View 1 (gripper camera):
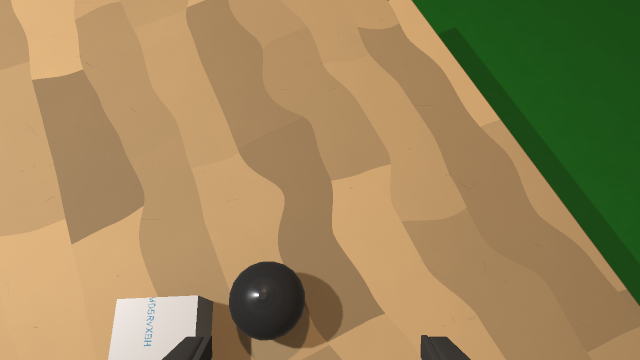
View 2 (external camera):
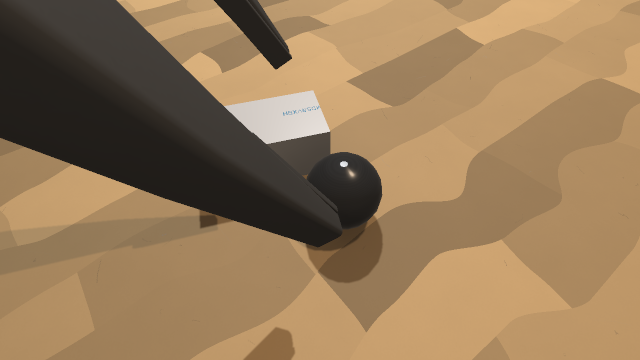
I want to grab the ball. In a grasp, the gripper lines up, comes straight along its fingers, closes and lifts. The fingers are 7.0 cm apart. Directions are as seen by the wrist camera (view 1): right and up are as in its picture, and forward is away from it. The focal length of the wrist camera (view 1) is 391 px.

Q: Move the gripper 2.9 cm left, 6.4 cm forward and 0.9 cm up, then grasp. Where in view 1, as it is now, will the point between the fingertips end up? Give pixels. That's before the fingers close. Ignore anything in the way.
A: [259, 273]

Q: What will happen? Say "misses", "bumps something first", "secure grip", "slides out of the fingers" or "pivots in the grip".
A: slides out of the fingers
